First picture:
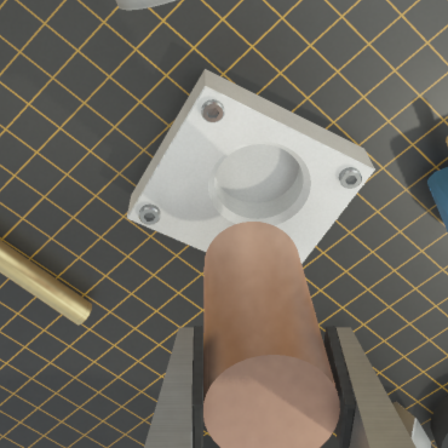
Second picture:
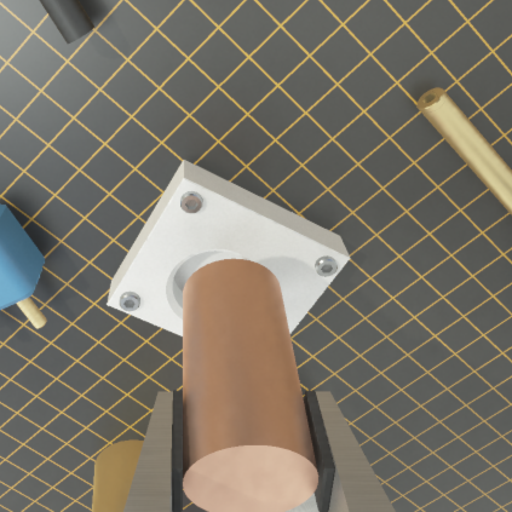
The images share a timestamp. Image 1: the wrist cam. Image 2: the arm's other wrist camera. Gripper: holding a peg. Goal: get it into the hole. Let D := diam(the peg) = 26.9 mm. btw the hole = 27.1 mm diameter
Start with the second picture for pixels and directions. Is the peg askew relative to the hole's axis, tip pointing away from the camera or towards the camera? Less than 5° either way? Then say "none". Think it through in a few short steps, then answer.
If it were straight, the peg would be seen about 39° from end-on
It's seen about 47° from end-on
Its back end leans 47 - 39 = 8° away from the camera, so its tip points towards the camera
Answer: towards
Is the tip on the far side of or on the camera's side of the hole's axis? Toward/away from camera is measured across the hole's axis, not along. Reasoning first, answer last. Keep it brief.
The second picture: tip at (231, 295), hole at (215, 290)
The first picture: tip at (252, 264), hole at (259, 186)
Let g be the gap along the axis, d the offset away from the second picture's camera, and s the offset to the right in the second picture
s ≈ 4.6 mm
In the second picture it looks 1.5 mm out along the axis: 0.62 g + 0.79 d - 0.02 s = 1.5
In the first picture it looks 21.0 mm out along the axis: 0.57 g - 0.82 d - 0.05 s = 21.0
Solving: g = 18.9 mm, d = -12.8 mm
Answer: camera's side
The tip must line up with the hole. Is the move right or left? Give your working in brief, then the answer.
Tip at (231, 295), hole at (215, 290)
Gap along the axis ≈ 18.9 mm
Pushed straight in, it lands at (227, 255)
Its miss has a component of 15.0 px right
Scale that way ≈ 3.24 px/mm
Offset = 15.0 / 3.24 = 4.6 mm
Answer: left
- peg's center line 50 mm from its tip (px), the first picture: (271, 411)
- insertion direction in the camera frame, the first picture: [0.00, -0.41, 0.91]
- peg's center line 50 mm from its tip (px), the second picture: (250, 483)
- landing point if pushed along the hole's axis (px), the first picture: (247, 222)
